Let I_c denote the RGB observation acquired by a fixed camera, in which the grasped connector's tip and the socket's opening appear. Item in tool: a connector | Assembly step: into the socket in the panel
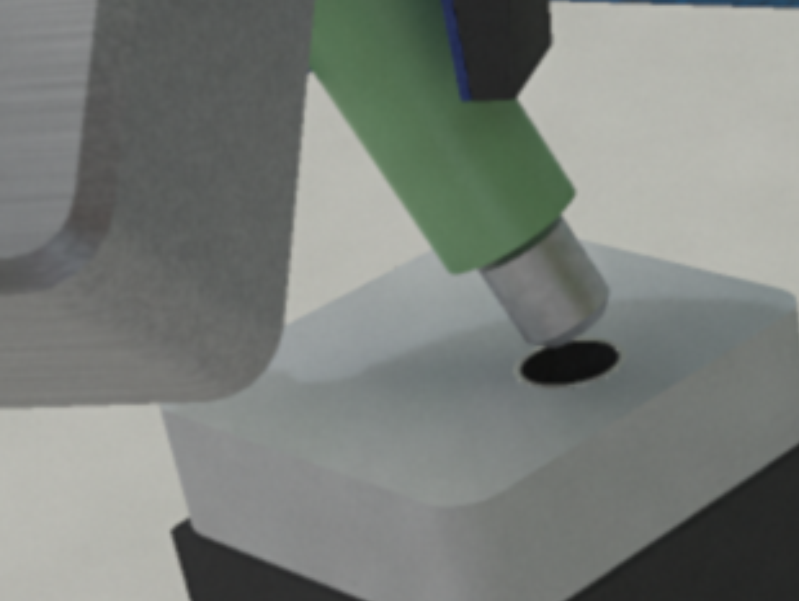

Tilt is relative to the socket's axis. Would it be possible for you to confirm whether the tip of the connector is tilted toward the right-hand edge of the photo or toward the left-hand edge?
It is tilted toward the right-hand edge.

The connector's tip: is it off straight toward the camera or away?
Toward, by 8°.

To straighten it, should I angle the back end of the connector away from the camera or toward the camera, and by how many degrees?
Toward the camera, 8 degrees

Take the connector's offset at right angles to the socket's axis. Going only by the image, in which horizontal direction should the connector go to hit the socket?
Leftward

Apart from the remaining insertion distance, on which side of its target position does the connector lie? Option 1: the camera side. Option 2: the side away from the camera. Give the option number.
1

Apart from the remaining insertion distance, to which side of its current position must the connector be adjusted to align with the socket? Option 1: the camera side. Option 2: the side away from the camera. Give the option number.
2
